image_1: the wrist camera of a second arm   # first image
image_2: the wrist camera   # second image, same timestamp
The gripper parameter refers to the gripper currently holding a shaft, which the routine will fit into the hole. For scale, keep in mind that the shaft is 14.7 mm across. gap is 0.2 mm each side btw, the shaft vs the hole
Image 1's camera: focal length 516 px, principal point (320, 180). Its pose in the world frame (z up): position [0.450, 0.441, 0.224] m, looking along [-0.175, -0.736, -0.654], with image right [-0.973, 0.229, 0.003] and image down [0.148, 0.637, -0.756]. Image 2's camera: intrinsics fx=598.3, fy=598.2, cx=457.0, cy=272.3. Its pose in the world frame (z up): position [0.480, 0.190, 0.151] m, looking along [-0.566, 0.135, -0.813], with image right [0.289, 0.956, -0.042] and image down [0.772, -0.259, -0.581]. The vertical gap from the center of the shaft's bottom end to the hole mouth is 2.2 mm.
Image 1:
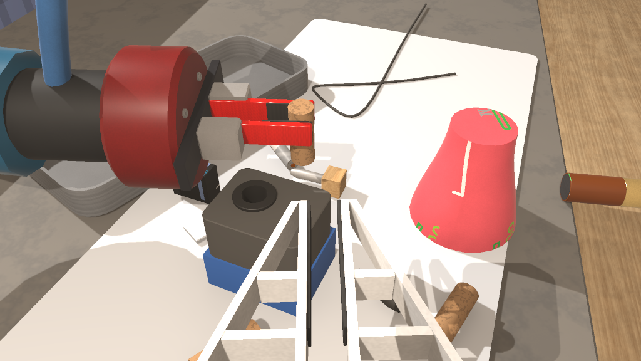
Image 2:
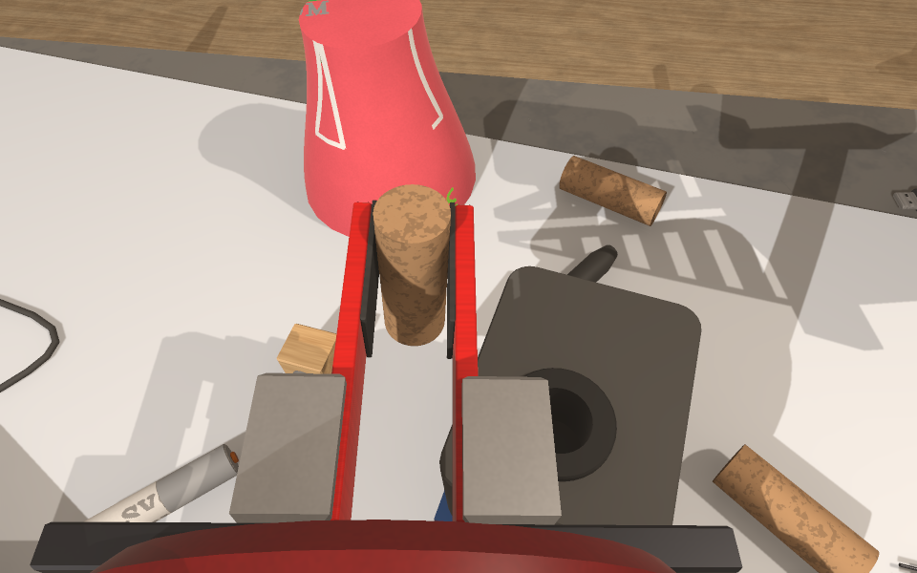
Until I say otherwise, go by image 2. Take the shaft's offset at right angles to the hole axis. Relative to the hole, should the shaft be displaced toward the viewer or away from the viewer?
Toward the viewer

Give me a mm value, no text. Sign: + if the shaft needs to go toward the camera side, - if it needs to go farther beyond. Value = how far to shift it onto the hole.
25

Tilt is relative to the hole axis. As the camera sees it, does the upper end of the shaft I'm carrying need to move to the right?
No

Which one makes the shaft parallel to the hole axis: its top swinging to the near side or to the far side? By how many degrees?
0°

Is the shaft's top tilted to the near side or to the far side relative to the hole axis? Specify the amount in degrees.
0°
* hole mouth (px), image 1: (254, 194)
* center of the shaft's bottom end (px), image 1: (302, 157)
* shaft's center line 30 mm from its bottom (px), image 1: (301, 119)
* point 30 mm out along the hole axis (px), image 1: (249, 152)
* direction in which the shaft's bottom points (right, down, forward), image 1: [0.01, 0.70, 0.72]
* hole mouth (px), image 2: (557, 419)
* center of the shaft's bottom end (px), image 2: (414, 319)
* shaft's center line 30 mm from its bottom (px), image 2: (412, 243)
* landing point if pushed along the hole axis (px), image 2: (415, 324)
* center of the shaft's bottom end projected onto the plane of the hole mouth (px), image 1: (303, 160)

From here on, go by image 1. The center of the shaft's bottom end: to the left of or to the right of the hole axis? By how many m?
right, 0.030 m

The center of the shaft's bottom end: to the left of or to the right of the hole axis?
right

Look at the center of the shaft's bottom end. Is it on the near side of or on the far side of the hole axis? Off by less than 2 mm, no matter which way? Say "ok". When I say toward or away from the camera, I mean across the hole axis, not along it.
far side
